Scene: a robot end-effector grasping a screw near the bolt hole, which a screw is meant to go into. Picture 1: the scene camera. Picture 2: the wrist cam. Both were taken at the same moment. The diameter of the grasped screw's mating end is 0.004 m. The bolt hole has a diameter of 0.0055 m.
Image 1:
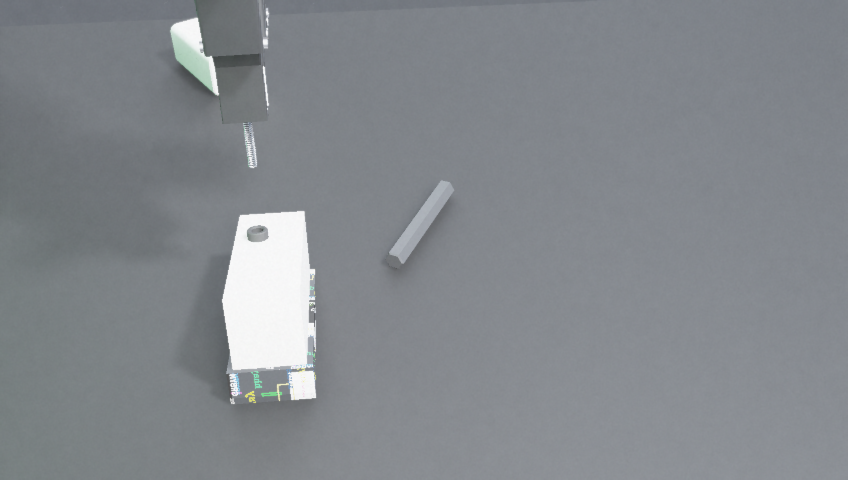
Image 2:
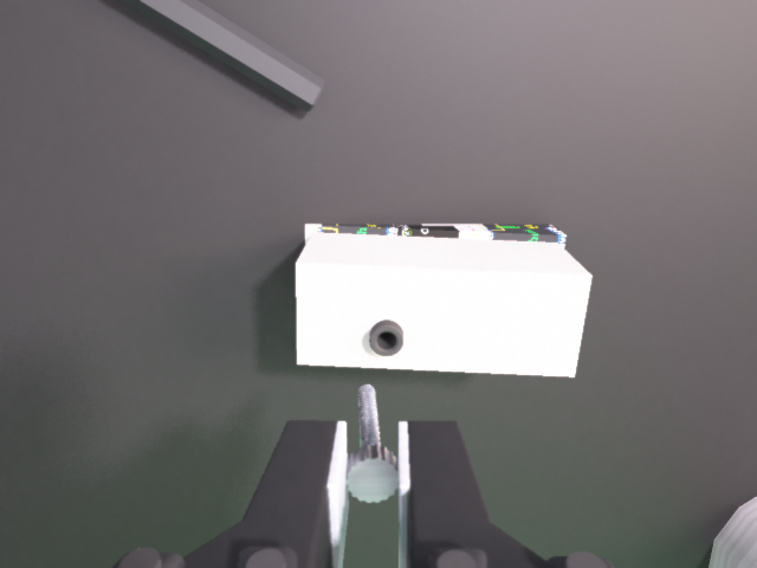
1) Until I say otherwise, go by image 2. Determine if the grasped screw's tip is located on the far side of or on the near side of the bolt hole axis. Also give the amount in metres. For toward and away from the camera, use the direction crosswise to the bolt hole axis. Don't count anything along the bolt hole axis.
0.0010 m to the near side

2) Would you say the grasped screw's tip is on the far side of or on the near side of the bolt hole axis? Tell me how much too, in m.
0.0010 m to the near side

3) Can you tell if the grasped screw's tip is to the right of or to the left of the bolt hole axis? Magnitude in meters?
0.0043 m left

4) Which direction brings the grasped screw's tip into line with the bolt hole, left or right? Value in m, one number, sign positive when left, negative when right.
-0.0043

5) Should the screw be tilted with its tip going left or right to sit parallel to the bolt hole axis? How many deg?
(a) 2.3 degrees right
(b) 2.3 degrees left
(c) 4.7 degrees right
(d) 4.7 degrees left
c

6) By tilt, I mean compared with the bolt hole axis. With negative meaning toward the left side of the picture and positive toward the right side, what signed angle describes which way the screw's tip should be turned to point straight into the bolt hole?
+4.7°

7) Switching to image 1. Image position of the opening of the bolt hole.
(257, 229)

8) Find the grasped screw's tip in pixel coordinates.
(252, 166)

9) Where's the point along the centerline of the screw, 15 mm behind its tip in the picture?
(249, 135)

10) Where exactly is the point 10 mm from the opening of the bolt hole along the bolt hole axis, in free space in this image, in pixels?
(254, 209)

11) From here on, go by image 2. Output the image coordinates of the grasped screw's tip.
(366, 391)

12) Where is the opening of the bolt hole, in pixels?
(386, 341)

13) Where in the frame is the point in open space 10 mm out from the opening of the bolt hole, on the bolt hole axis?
(386, 358)

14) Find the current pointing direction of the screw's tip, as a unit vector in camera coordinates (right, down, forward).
[-0.06, -0.33, 0.94]

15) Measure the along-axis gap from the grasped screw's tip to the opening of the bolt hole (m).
0.0295

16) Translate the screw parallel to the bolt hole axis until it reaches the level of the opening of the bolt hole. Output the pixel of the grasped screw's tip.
(371, 337)

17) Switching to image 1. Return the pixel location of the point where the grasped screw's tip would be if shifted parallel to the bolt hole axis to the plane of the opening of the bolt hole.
(260, 225)
